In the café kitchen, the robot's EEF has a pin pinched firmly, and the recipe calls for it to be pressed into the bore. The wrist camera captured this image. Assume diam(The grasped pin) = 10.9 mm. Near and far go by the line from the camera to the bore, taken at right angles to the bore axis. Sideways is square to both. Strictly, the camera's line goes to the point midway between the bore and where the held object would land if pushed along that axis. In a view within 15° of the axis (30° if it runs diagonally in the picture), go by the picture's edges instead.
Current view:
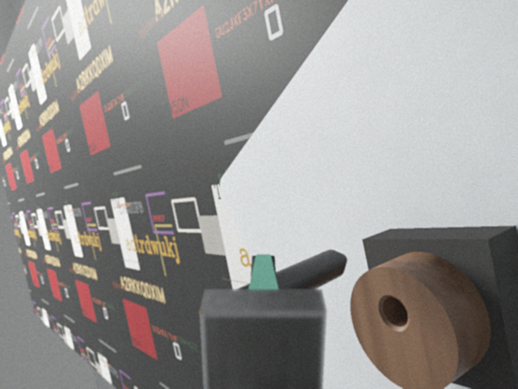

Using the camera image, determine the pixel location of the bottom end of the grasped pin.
[342, 259]
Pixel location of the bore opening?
[393, 313]
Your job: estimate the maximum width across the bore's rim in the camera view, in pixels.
33 px
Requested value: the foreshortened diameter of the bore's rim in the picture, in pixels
21 px
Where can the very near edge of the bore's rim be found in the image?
[403, 309]
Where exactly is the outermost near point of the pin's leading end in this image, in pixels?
[346, 256]
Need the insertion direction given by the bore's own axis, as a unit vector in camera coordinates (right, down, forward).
[0.80, -0.20, 0.57]
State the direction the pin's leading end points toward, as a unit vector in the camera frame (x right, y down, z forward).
[0.67, -0.16, 0.72]
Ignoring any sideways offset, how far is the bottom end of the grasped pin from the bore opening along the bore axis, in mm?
10.3 mm
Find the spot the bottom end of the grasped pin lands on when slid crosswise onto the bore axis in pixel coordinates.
[375, 322]
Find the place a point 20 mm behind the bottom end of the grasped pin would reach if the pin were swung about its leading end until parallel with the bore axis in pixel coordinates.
[303, 274]
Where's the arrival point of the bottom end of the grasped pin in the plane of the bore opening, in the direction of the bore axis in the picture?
[360, 251]
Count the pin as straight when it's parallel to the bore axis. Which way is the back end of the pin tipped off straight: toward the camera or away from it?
The back end is tipped toward the camera.
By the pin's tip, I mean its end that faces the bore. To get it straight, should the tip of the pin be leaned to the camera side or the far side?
Lean it 11° to the camera side.
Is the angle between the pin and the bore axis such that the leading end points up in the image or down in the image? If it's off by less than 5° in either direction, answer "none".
none
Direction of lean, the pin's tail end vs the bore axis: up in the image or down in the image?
down
